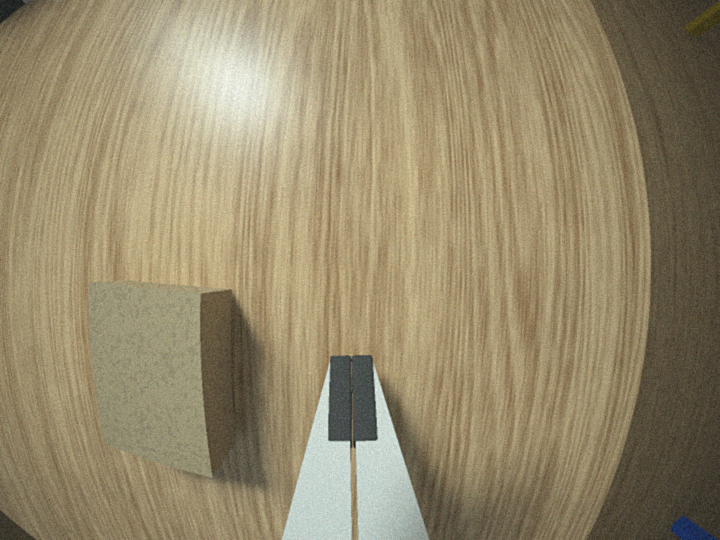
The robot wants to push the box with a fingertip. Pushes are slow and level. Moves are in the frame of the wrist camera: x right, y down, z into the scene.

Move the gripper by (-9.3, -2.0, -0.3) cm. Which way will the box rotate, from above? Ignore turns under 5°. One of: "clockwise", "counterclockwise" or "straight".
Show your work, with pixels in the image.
The push goes from (351, 360) to (159, 310).
In the image, it goes mostly left.
The center of mass is at (160, 372).
The push's line passes above the center of mass.
Pushing left, above the center of mass, turns it counterclockwise.
Answer: counterclockwise

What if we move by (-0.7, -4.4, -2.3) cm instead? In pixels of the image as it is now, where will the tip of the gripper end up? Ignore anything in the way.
(328, 258)

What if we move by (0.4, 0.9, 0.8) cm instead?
(360, 374)

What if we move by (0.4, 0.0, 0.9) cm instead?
(360, 355)

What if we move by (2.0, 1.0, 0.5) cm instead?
(394, 377)
